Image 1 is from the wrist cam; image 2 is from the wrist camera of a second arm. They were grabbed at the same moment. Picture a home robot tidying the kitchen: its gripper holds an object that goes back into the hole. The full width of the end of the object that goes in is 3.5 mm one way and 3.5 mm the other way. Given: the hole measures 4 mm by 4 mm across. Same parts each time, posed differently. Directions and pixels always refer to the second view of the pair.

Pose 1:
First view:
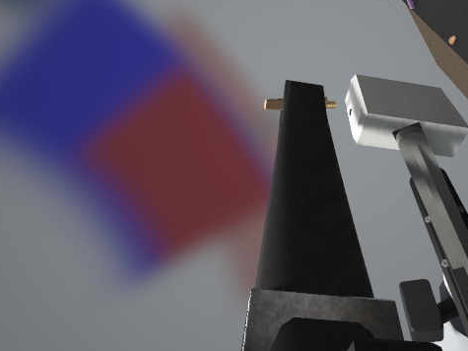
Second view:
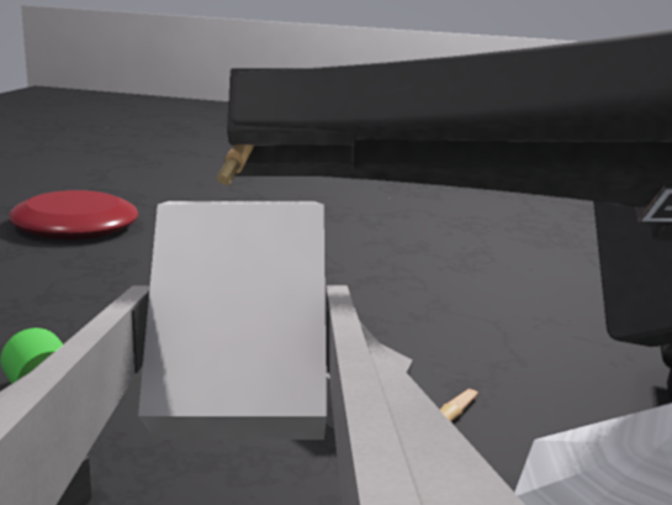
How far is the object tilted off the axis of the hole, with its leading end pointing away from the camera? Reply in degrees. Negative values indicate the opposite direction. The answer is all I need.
-3.5

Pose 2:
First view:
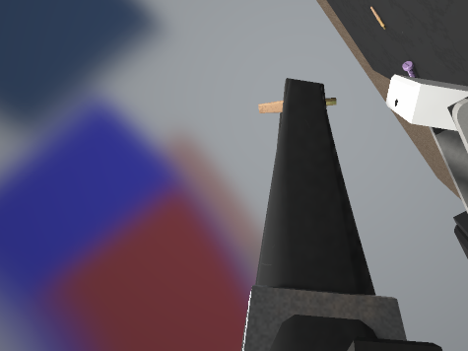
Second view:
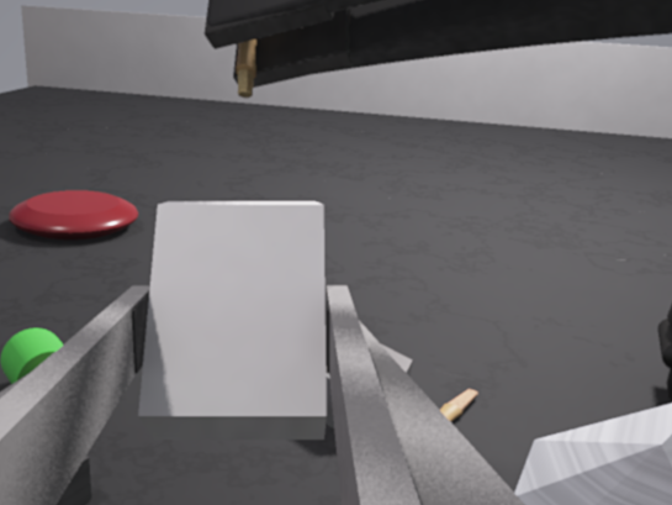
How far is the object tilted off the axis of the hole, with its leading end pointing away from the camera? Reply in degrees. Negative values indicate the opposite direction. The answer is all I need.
14.7
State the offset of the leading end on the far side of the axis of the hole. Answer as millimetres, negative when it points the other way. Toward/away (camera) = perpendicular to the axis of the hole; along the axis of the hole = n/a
-4.0

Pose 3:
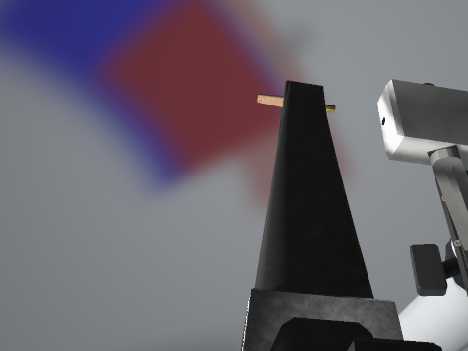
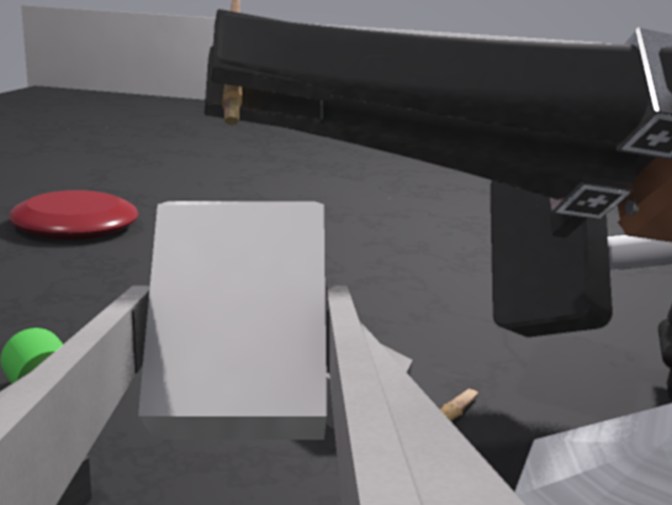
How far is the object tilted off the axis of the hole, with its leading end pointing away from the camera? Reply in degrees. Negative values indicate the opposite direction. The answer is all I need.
0.4

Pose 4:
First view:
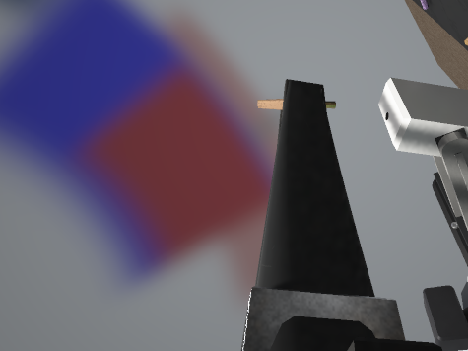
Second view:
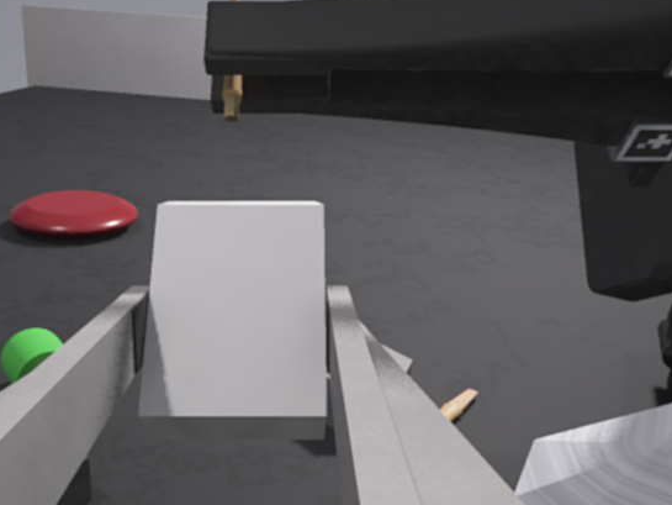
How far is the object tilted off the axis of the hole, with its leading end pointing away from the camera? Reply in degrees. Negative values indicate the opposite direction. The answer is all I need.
9.2
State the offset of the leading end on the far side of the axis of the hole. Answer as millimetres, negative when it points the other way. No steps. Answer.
0.5

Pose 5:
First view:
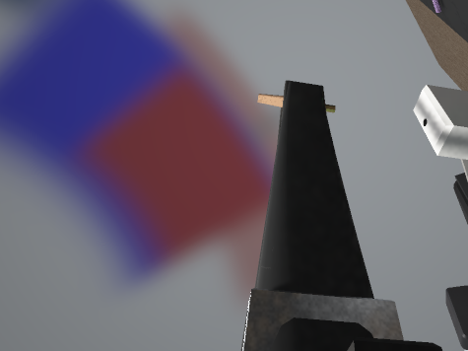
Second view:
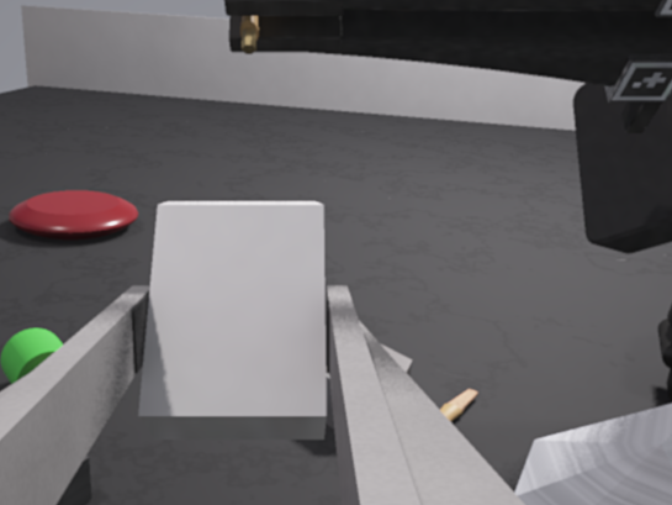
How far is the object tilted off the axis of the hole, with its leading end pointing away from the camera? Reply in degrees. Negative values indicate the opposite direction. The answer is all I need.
0.0
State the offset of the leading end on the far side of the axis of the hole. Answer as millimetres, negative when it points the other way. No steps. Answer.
0.0

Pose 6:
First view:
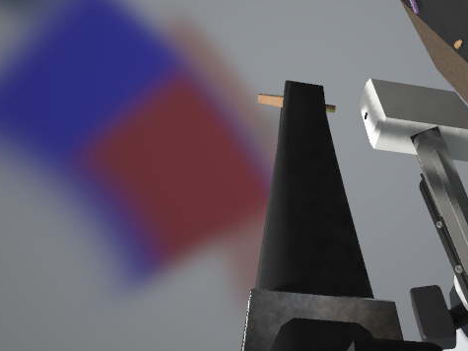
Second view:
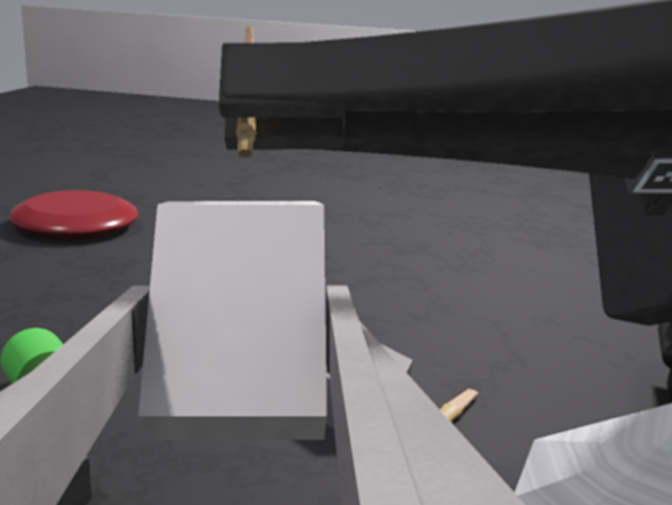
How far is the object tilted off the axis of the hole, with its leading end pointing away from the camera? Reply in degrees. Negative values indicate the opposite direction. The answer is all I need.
0.0
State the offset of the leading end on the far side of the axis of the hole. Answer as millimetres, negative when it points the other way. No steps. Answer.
1.4
